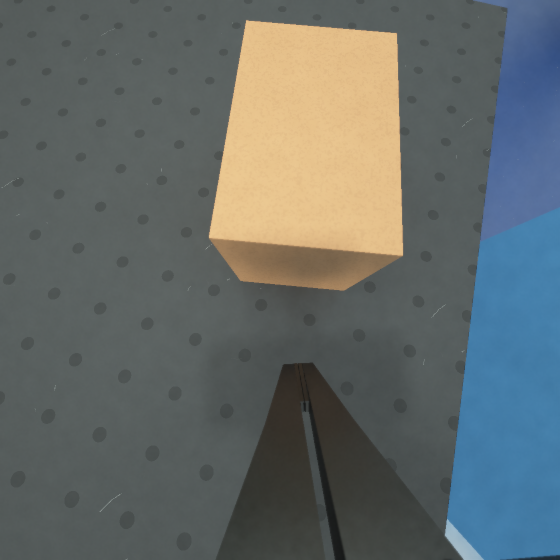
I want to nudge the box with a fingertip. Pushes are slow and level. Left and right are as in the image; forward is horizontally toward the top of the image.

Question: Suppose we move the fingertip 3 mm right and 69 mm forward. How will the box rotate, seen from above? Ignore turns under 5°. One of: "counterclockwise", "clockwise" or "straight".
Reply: straight
